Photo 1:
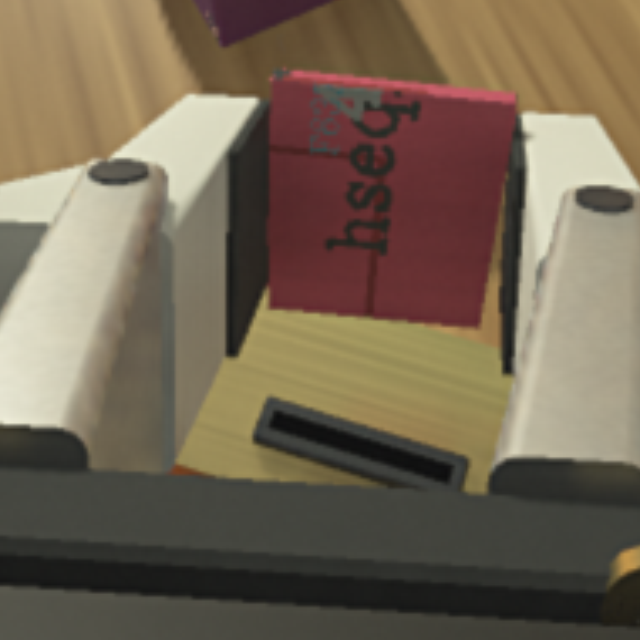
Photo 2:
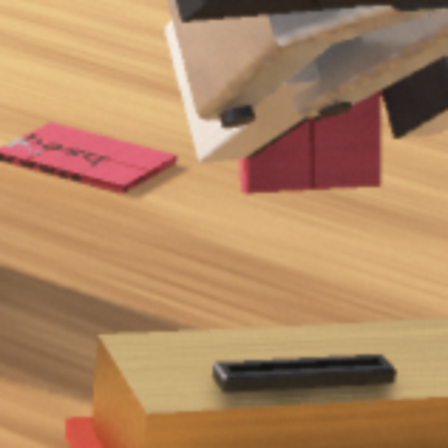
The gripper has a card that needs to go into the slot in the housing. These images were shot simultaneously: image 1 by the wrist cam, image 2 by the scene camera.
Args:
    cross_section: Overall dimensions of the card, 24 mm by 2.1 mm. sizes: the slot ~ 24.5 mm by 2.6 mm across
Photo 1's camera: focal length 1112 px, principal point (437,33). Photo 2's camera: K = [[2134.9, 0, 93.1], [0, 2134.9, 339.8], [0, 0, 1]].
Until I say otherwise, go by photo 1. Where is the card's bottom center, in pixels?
(374,313)

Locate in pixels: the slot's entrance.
(360,446)

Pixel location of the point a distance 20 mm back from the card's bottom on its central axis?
(386,179)

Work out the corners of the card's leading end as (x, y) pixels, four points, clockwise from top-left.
(270,296), (479,316), (479,330), (267,310)

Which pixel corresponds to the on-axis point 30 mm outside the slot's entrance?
(348,353)

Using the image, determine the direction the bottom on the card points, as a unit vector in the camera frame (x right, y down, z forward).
[-0.10, 0.83, 0.55]

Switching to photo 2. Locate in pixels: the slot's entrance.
(305,365)

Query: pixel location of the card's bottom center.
(312,189)

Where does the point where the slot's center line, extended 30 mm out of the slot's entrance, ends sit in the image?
(329,179)

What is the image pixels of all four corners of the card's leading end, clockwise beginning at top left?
(240,193), (373,186), (381,186), (248,193)

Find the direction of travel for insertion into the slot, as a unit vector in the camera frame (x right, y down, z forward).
[-0.07, 0.90, 0.42]

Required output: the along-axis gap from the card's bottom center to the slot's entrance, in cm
2.6

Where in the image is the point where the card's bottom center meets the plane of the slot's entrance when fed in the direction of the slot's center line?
(292,345)

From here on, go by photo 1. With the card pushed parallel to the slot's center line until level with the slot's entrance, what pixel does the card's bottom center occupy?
(380,395)

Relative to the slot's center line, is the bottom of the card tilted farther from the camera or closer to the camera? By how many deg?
17 degrees closer

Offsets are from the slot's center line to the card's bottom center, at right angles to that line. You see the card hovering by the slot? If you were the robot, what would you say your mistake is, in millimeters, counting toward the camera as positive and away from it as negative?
-6 mm

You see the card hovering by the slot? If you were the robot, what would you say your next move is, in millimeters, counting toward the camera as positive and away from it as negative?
+6 mm

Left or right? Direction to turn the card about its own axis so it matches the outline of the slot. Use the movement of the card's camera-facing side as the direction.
left

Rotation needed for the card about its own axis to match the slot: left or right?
left

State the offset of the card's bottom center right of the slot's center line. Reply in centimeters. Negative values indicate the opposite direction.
0.3

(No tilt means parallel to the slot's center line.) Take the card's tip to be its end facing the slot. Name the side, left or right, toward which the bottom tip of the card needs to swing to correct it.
right

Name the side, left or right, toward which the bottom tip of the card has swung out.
left

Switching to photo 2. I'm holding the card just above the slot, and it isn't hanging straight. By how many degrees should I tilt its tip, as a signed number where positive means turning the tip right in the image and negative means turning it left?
-8°

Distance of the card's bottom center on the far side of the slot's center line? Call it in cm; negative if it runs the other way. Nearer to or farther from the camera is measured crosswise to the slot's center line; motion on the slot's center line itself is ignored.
0.7

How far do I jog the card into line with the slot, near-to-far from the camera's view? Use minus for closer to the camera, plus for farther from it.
-7 mm
